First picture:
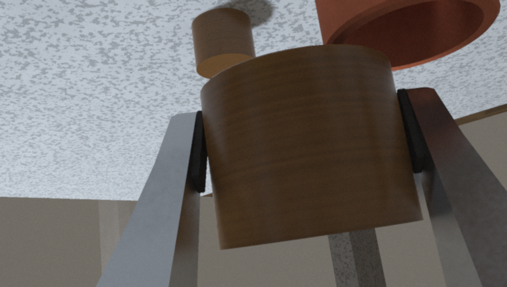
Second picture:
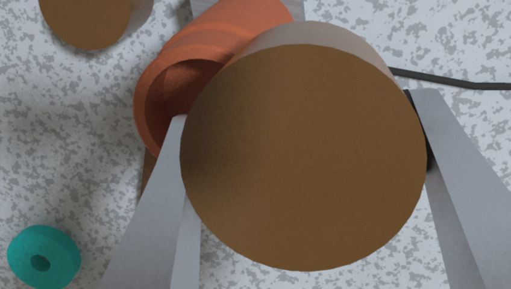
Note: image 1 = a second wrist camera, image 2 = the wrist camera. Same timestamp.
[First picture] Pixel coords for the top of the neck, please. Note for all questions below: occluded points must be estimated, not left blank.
(409, 38)

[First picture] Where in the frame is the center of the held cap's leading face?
(293, 83)

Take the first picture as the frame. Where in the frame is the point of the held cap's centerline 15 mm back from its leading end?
(306, 157)

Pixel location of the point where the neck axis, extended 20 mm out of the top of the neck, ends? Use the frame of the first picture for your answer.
(433, 137)

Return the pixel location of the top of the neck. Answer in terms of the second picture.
(202, 117)

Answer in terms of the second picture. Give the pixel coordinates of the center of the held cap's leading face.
(305, 111)

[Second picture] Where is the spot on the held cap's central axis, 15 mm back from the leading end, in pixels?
(302, 135)

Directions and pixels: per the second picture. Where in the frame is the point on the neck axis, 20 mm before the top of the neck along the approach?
(179, 155)

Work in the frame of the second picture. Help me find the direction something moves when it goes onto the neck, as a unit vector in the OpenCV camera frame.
[0.12, -0.41, 0.90]

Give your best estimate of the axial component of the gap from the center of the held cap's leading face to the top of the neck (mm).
4.5 mm

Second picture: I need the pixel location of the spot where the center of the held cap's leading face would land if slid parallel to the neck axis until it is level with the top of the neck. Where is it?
(305, 104)

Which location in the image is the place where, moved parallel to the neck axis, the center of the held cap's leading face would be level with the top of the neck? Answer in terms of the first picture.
(290, 62)

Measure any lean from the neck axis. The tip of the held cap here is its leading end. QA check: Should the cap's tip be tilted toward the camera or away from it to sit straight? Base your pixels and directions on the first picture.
The tip should be tilted 4° away from the camera.

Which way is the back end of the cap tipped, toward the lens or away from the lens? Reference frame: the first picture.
Away from the lens

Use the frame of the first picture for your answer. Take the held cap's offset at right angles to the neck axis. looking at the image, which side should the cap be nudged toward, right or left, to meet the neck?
right

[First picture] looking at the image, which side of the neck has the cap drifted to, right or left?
left

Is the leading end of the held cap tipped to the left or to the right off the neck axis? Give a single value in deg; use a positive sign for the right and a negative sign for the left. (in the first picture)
1

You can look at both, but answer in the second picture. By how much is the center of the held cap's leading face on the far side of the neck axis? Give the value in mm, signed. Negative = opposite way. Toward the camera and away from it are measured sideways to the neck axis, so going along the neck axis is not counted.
-11.0
